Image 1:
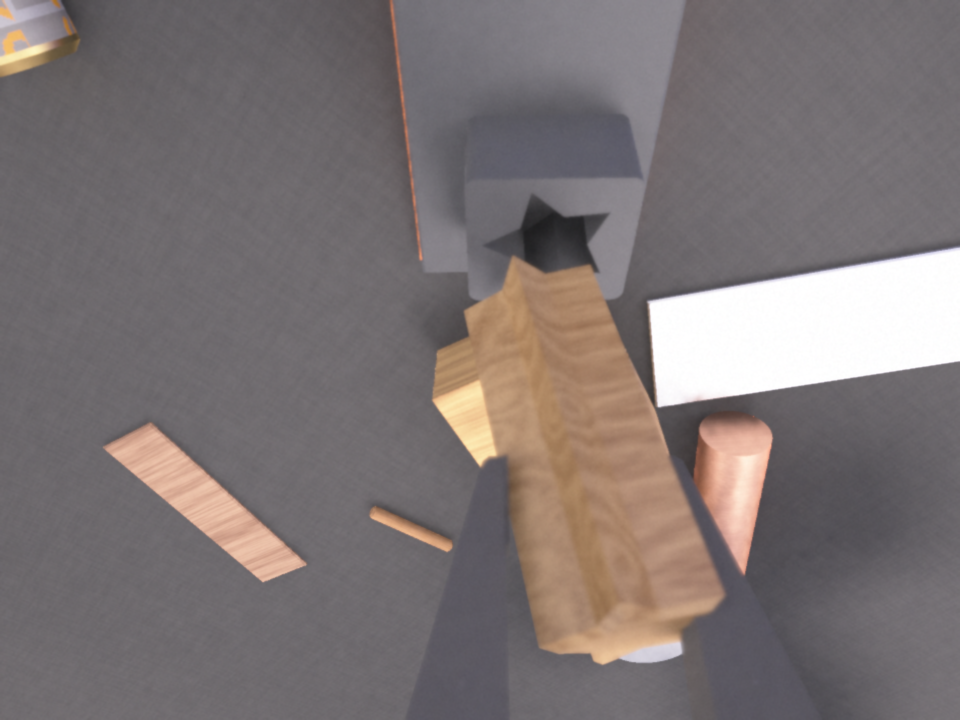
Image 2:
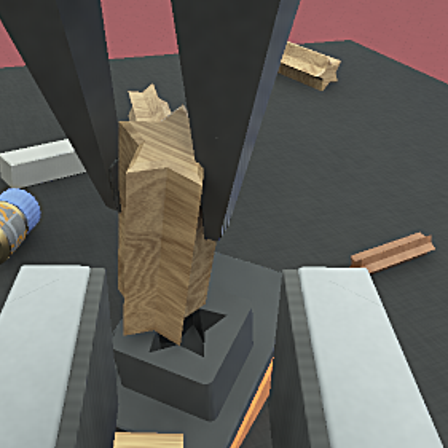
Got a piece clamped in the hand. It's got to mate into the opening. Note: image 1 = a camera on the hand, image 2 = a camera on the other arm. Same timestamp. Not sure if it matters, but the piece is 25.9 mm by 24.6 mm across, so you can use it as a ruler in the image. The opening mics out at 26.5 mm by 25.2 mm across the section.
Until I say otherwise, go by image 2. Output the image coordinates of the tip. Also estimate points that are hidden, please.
(158, 310)

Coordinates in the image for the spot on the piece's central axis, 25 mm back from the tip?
(163, 257)

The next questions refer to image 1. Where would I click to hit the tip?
(530, 297)

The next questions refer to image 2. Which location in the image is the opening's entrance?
(182, 323)

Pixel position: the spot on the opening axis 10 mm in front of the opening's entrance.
(179, 303)

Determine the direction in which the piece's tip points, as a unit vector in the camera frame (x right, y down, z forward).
[-0.09, 0.65, 0.75]

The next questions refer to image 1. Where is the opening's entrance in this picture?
(549, 244)

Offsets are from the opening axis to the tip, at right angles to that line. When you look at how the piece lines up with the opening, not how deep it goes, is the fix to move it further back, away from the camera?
No

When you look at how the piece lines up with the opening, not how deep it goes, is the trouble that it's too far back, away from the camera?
Yes

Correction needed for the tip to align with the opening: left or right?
Right

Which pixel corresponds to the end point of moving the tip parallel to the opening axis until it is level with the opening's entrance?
(528, 262)

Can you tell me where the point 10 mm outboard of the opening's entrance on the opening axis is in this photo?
(553, 279)

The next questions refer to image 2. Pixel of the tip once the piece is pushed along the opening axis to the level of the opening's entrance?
(162, 331)

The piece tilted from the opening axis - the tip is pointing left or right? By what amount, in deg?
9° left

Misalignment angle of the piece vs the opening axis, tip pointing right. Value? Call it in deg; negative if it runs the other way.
-9

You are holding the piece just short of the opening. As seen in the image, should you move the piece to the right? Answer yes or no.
Yes

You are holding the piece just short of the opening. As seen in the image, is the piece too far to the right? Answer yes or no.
No
